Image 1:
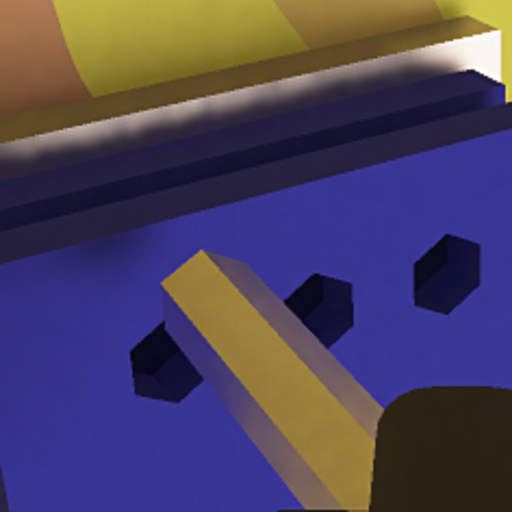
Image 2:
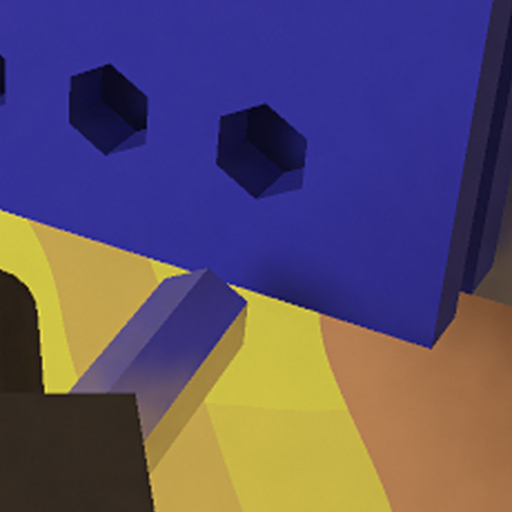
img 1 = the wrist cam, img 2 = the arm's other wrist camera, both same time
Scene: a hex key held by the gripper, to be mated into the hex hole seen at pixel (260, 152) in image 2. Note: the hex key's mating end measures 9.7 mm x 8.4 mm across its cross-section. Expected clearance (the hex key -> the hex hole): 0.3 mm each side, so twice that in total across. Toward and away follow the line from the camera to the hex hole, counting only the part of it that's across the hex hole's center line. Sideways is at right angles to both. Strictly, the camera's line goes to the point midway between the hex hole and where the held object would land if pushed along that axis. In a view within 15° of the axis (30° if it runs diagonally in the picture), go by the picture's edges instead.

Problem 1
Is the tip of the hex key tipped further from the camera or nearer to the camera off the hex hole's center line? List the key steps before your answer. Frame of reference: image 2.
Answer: Tip at x=206, y=308
10 mm back along its center line: x=165, y=360
If it were straight, that would be at x=156, y=357
The difference has a component of 4.3 px nearer to the camera
At about 8.23 px/mm, that's 4.3 / 8.23 = 0.5 mm
Its rear end leans asin(0.5 / 10) = 3° that way, so its tip points further from the camera
So: further

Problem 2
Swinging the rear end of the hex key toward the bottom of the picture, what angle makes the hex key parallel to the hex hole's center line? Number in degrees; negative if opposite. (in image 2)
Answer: -4

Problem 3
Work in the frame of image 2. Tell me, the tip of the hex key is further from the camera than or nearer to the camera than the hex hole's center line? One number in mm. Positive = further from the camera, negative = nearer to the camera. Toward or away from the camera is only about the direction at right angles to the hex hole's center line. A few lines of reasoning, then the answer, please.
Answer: Image 2: tip at x=206, y=308, hex hole at x=260, y=152
Image 1: tip at x=203, y=293, hex hole at x=173, y=360
Let g be the gap along the axis, d the offset away from image 2's camera, and s the offset downward in image 2
s ≈ 7.2 mm
In image 2 it looks 13.8 mm out along the axis: 0.56 g + 0.83 d - 0.03 s = 13.8
In image 1 it looks -2.5 mm out along the axis: 0.59 g - 0.32 d - 0.74 s = -2.5
Solving: g = 10.2 mm, d = 10.0 mm
So: 10.0
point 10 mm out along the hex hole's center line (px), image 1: x=216, y=403
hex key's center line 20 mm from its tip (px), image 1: x=288, y=392
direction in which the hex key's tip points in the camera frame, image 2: [0.50, -0.43, 0.75]
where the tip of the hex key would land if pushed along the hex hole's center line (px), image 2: x=251, y=262
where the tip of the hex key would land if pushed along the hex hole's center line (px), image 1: x=158, y=253
